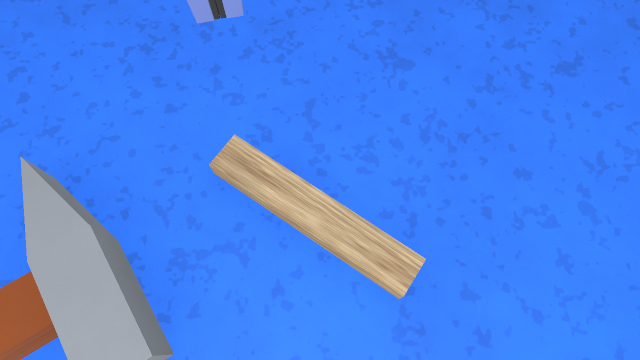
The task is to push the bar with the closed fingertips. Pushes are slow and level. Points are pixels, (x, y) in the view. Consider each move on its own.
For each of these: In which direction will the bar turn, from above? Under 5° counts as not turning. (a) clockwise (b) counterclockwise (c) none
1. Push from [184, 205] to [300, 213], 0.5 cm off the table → a
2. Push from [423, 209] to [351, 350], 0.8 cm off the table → a
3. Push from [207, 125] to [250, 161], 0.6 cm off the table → c
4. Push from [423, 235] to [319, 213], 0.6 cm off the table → a
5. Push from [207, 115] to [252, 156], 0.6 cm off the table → c
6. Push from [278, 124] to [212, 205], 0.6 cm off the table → b
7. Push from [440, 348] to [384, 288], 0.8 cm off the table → c
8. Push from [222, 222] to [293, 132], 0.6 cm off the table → a
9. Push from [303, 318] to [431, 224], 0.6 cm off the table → b
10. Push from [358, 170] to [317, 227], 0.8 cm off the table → a
